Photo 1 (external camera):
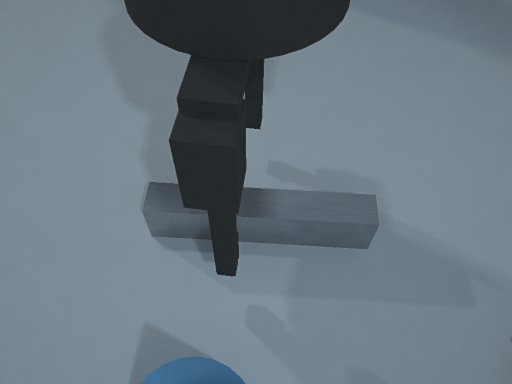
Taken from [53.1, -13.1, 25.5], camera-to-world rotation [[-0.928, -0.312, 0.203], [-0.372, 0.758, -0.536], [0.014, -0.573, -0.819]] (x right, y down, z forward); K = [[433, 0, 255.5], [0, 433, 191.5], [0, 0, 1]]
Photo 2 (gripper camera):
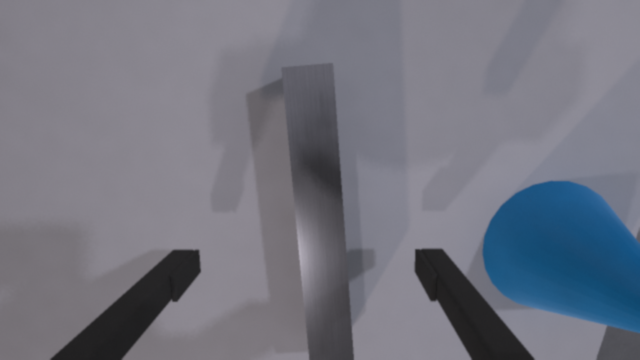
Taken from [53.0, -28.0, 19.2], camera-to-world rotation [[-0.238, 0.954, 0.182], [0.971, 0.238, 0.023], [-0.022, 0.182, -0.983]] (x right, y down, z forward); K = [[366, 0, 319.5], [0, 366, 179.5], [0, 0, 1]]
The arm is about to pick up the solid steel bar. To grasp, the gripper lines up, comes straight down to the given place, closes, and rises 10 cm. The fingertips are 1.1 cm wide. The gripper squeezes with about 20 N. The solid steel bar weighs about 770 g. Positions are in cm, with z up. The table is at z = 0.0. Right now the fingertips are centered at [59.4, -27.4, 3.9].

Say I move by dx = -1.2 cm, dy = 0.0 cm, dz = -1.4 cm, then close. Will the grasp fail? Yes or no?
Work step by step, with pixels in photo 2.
Open fingertips: [214, 226] and [414, 225]
Their height above the table: 2.5 cm
Way in: clear.
The fingers overlap it by 0.6 cm from their tips.
Width at the pads: 2.2 cm
Once gripped, the pads press on it head-on.
Weight: about 770 g
Center of mass: [321, 218], 0.1 cm horizontally from the middle of where it's gripped
The pads can hold that.
Answer: No

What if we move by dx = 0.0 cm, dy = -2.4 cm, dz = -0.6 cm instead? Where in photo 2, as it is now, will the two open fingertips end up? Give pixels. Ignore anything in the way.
[153, 243] and [360, 242]

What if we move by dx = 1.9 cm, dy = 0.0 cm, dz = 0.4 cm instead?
[189, 303] and [404, 302]

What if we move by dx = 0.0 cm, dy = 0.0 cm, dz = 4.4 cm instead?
[154, 314] and [446, 314]
